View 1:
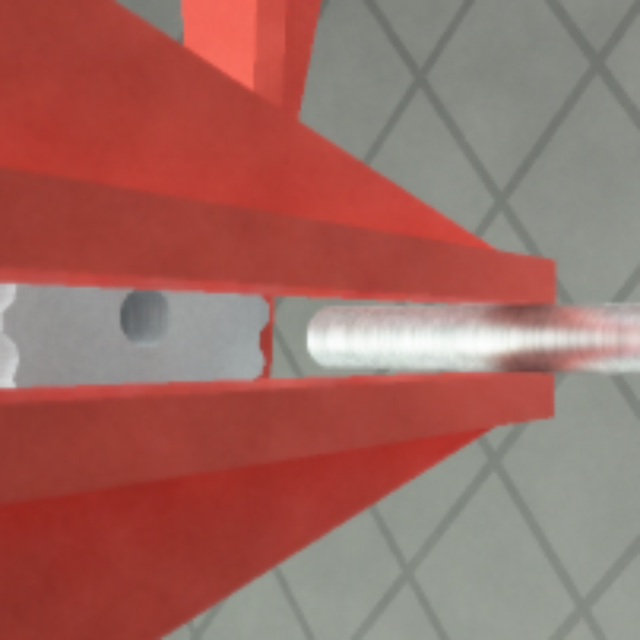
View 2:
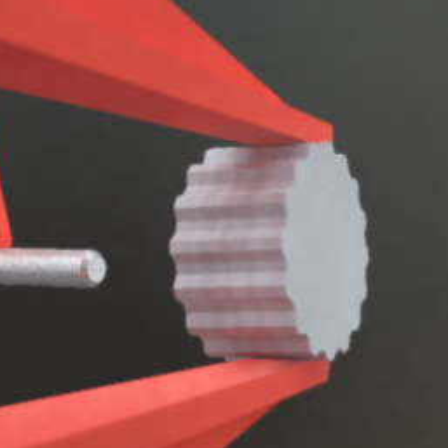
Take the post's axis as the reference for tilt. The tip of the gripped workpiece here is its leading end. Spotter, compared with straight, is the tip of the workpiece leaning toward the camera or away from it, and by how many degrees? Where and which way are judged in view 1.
Away from the camera, 3°
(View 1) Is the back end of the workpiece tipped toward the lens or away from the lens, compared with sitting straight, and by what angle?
Toward the lens, 3°
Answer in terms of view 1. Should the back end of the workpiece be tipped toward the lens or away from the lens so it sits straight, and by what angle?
Away from the lens, 3°
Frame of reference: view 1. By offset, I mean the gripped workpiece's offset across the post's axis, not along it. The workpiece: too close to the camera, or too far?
Too close
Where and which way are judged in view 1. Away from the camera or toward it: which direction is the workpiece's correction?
Away from the camera.
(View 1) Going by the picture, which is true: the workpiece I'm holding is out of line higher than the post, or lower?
higher
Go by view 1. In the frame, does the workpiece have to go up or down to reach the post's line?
It has to go down in the frame.
